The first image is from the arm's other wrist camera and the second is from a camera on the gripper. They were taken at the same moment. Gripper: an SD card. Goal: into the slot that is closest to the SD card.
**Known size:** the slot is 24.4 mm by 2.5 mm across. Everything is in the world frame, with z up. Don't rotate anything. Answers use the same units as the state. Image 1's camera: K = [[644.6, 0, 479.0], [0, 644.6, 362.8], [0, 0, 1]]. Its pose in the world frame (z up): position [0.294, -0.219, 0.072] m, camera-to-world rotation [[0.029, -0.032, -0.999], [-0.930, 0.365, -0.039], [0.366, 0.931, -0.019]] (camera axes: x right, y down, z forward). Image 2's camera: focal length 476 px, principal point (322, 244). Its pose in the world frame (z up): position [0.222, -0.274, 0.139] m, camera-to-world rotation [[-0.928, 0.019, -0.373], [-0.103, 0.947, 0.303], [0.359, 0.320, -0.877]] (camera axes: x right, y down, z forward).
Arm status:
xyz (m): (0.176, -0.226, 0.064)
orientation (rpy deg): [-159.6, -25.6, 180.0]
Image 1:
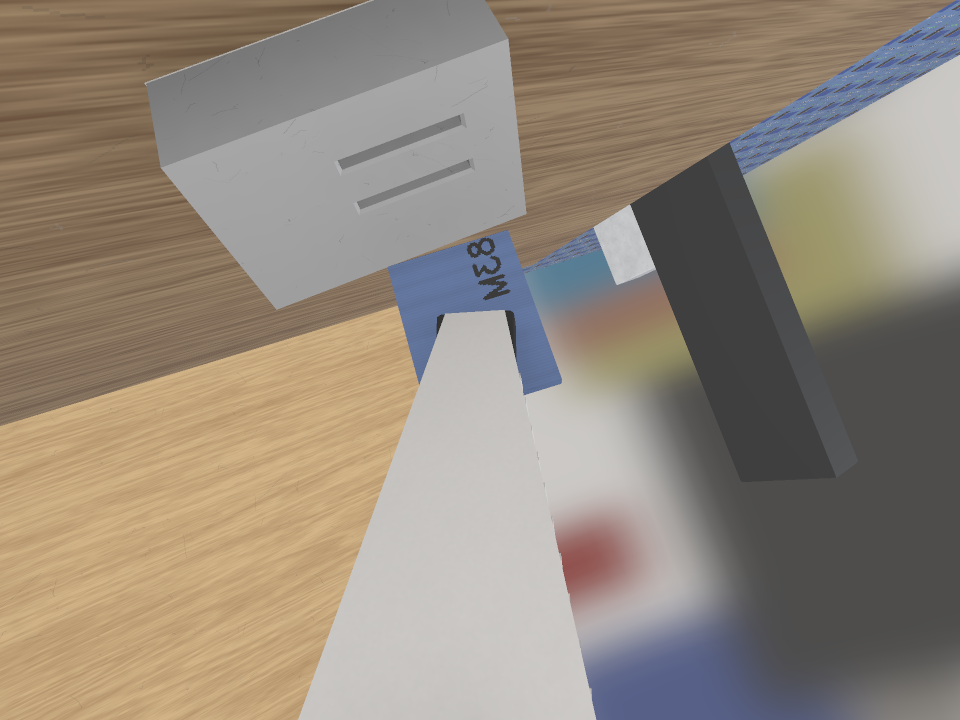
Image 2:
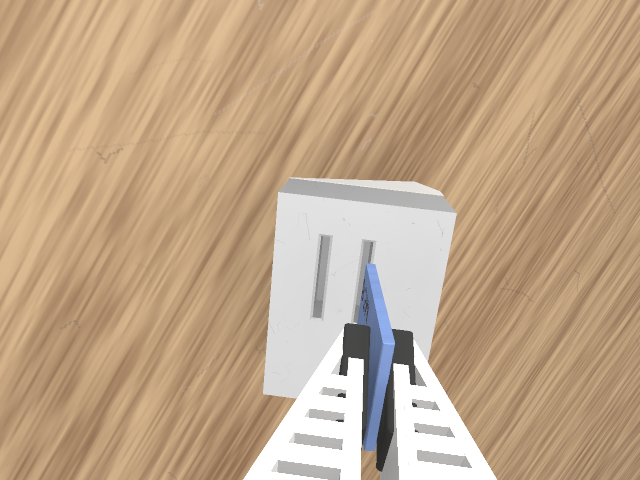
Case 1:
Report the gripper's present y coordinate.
-0.226
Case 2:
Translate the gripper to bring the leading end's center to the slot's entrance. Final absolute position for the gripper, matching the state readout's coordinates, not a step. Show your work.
Now at (0.176, -0.226, 0.064)
Move by (-0.008, 0.001, -0.016)
x: 0.176 - 0.008 = 0.168
y: -0.226 + 0.001 = -0.225
z: 0.064 - 0.016 = 0.048
Answer: (0.168, -0.225, 0.048)
